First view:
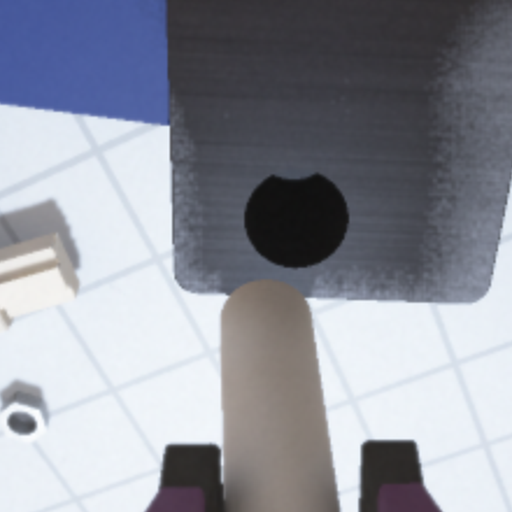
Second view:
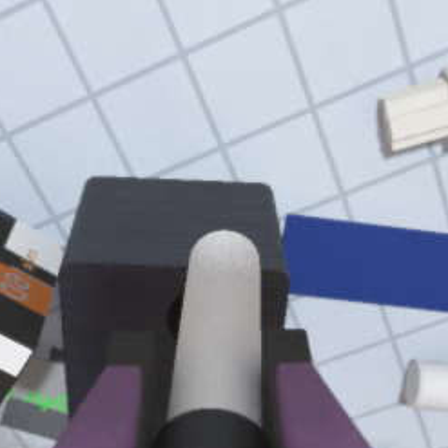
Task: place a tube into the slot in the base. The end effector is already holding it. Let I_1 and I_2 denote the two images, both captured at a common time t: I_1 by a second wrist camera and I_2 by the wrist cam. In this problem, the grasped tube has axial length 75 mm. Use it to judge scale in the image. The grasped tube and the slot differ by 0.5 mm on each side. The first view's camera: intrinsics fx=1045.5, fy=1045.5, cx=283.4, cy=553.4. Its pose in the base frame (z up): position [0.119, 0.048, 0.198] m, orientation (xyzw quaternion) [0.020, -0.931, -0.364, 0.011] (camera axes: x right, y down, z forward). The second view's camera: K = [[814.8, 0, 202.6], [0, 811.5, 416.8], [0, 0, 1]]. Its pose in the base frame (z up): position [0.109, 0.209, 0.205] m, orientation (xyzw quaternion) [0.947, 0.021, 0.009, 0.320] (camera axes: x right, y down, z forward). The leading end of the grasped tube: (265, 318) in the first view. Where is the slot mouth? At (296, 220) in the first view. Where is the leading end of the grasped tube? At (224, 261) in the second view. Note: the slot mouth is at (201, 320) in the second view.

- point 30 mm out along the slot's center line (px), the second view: (202, 399)
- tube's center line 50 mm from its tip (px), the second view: (215, 400)
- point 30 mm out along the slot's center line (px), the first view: (299, 323)
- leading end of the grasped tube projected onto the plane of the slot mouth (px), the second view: (224, 256)
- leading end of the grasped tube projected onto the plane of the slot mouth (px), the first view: (265, 311)

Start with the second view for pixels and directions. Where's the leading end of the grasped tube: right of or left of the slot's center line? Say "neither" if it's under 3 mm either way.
right

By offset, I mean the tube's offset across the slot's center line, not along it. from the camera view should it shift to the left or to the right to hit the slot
to the left
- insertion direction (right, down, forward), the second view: [0.00, -0.61, 0.80]

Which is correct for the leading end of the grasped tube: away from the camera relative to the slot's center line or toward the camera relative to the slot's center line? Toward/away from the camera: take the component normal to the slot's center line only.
toward

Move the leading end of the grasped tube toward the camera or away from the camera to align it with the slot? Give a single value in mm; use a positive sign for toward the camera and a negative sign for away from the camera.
-15.1
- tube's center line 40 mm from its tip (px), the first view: (279, 478)
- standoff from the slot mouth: 2.1 mm
